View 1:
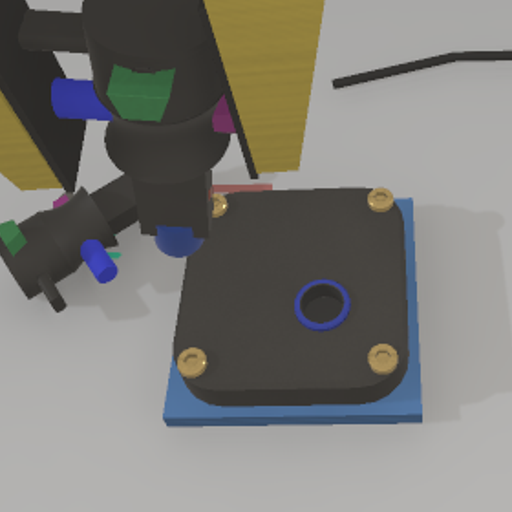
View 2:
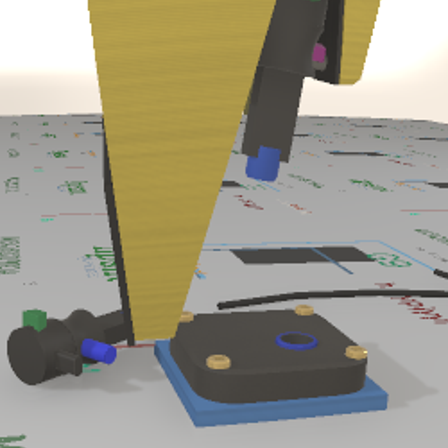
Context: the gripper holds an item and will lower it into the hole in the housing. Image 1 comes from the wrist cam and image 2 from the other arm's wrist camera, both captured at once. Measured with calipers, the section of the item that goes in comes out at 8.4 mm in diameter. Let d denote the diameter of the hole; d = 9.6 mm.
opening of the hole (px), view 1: [321, 302]
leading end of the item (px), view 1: [180, 239]
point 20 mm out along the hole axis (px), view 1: [312, 254]
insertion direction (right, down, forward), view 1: [0.09, 0.67, 0.74]
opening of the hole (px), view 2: [296, 338]
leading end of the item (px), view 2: [260, 179]
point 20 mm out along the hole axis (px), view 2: [301, 273]
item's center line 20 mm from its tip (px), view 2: [274, 102]
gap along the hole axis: 50 mm
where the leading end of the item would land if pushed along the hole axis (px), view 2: [252, 360]
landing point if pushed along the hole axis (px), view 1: [231, 368]
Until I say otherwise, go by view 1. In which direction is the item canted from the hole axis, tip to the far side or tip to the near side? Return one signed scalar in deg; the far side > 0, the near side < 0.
3
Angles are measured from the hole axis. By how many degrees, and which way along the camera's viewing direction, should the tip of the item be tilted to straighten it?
3° toward the camera
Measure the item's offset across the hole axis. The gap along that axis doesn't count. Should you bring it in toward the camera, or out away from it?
Out away from it
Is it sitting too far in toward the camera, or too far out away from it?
Too far in toward the camera
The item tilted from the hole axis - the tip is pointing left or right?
left
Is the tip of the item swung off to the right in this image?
No.
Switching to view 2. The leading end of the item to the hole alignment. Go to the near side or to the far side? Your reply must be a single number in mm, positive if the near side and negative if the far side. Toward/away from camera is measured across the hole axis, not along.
-21
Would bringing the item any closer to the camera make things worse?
Yes
